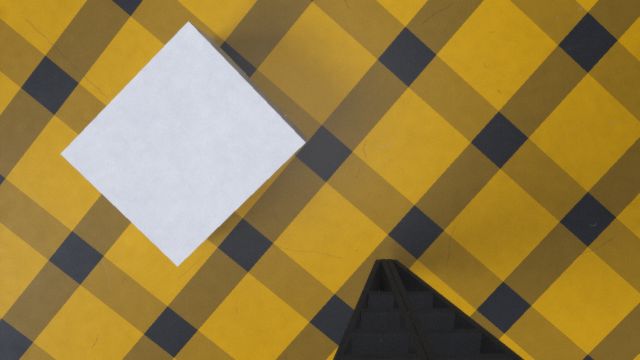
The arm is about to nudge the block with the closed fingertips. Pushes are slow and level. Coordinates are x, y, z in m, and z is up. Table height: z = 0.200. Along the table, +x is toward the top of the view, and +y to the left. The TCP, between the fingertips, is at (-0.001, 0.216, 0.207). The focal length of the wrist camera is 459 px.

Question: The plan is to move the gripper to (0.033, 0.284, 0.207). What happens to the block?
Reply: It slides, and turns clockwise by about 45° (seen from above).
